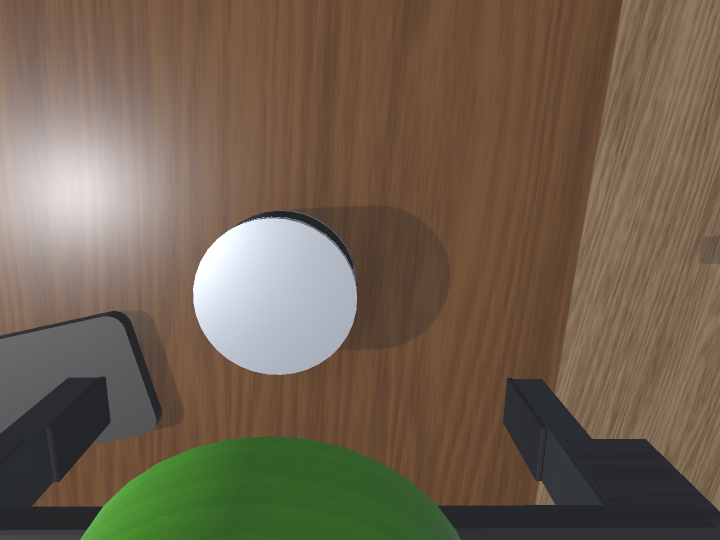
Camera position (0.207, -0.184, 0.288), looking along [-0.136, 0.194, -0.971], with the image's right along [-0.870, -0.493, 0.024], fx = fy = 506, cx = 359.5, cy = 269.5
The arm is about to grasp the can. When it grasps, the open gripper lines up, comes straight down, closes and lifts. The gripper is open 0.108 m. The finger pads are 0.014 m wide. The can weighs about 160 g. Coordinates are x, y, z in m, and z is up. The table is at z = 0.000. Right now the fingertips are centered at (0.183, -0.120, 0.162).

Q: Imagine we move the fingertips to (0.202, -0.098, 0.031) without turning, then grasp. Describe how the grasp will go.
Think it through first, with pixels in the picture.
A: Open fingertips: (172, 296) and (378, 298)
Their height above the table: 0.031 m
Way in: clear.
The fingers overlap it by 0.004 m from their tips.
Width at the pads: 0.084 m
Once gripped, the pads press on it head-on.
Weight: about 160 g
Center of mass: (279, 290), 0.001 m horizontally from the middle of where it's gripped
The pads can hold that.
Answer: It's held firmly, and lifts cleanly.
